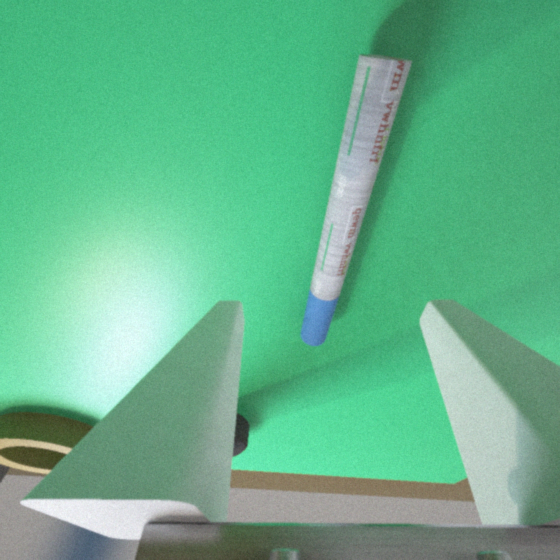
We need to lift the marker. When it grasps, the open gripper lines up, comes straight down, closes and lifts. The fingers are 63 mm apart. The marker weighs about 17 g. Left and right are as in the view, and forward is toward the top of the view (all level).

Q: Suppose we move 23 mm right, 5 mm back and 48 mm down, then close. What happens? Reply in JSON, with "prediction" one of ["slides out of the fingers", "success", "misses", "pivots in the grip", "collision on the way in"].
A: {"prediction": "success"}
